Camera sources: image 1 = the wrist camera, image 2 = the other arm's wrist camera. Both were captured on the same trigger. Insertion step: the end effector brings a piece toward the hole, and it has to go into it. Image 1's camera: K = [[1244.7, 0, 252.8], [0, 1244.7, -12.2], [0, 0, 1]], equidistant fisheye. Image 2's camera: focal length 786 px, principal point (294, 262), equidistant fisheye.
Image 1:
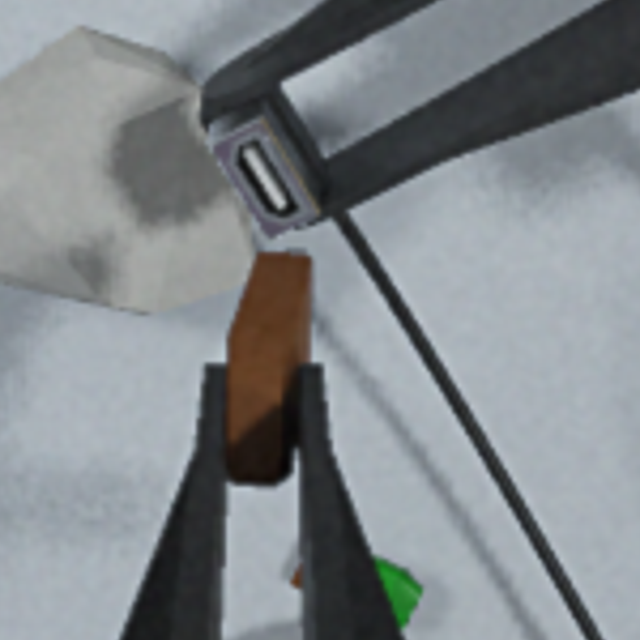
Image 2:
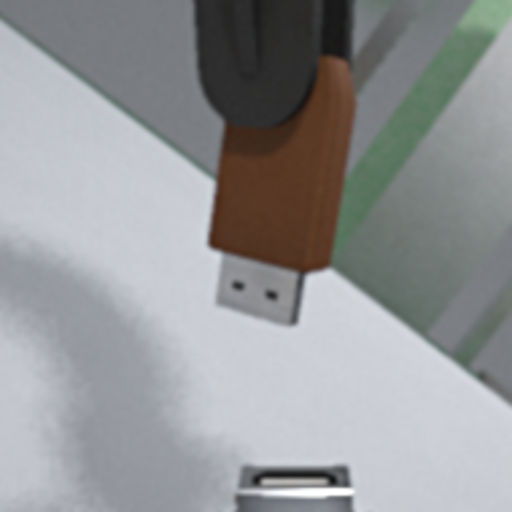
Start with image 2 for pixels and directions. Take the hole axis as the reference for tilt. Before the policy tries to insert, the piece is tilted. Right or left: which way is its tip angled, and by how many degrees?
Left, 9.0 degrees

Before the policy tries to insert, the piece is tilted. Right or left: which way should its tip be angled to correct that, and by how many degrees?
Right, 9.0 degrees

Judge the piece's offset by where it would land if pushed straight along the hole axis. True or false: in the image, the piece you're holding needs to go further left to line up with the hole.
False

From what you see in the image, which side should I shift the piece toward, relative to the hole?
The right

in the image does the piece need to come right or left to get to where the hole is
right
